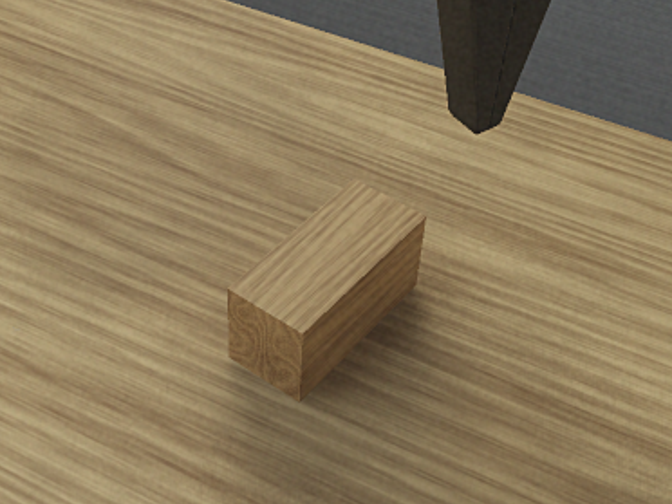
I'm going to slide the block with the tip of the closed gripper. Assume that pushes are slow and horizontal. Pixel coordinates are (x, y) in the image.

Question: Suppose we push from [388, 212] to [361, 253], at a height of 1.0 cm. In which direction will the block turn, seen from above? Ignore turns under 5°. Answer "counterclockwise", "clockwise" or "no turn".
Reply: no turn
